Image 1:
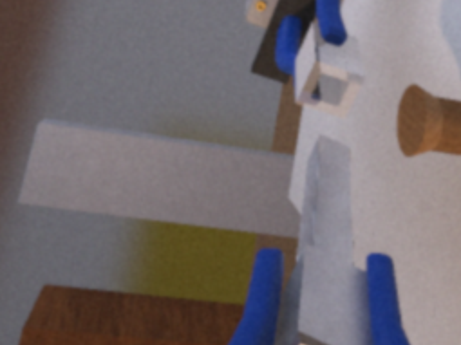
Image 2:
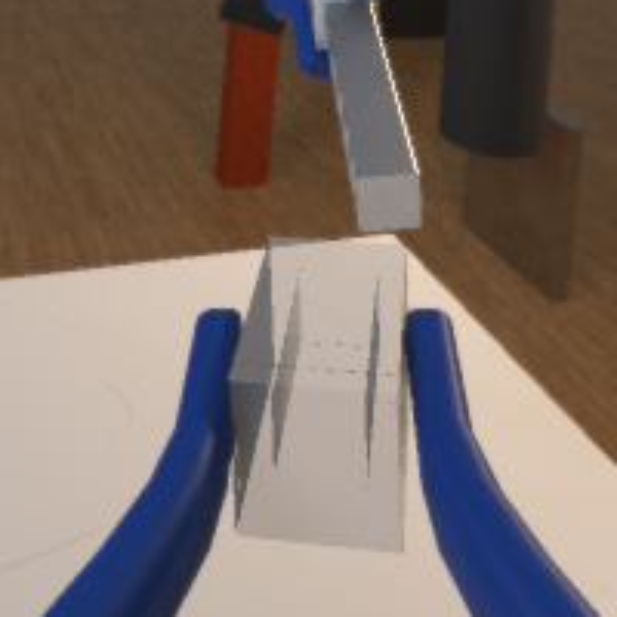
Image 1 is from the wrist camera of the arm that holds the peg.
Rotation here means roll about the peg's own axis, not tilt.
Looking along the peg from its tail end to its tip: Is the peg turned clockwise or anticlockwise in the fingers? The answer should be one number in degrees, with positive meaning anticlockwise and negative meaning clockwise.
-24
